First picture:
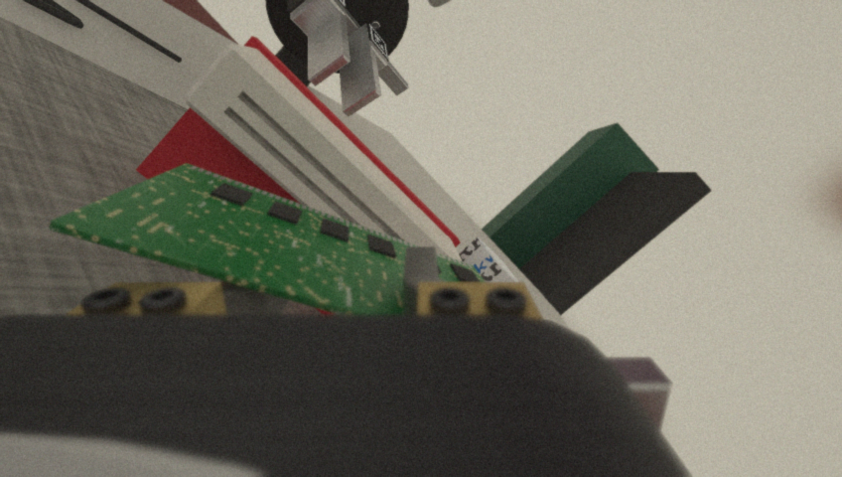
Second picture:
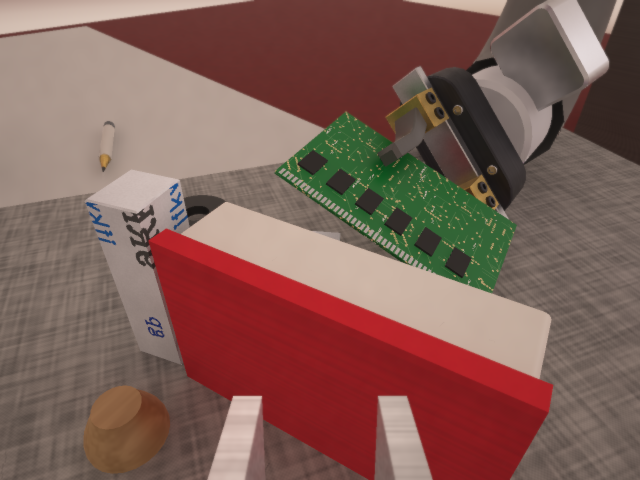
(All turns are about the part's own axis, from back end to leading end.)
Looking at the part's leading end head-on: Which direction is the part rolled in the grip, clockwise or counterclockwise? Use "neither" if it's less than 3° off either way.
Counterclockwise
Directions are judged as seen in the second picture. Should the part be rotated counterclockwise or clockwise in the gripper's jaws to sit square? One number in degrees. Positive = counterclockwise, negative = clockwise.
-24
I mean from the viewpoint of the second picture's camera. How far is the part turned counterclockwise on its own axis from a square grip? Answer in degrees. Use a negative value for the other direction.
24
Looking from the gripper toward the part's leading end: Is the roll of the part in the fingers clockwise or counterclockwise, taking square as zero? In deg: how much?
Clockwise, 24°
